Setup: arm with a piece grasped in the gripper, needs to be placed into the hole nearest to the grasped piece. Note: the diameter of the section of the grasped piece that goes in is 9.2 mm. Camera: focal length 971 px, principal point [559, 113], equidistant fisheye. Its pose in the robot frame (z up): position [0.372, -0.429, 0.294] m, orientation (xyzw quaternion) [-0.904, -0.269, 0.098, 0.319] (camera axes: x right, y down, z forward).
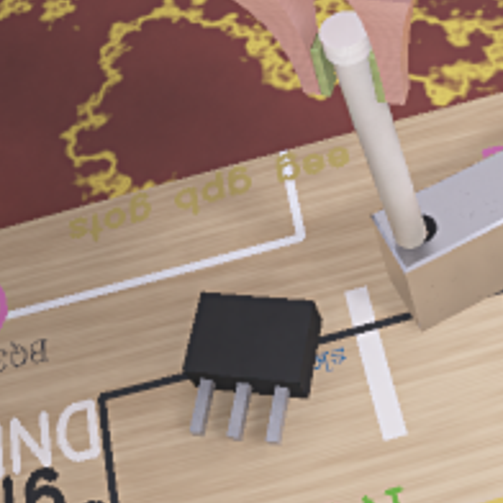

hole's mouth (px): [420, 228]
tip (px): [411, 235]
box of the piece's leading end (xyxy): [396, 223, 425, 248]
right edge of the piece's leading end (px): [425, 232]
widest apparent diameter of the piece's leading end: 30 px
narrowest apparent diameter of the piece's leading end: 25 px
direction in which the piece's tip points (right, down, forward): [0.06, 0.63, 0.77]
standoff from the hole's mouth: 1 mm
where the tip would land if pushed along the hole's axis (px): [411, 238]
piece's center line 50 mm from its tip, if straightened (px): [384, 124]
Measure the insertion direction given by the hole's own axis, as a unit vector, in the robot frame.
[0.00, 0.00, -1.00]
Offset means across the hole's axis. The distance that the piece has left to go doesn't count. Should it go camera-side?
No.
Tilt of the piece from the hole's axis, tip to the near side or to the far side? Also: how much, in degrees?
near side, 1 degree
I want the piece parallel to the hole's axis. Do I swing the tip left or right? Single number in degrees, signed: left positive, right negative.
3
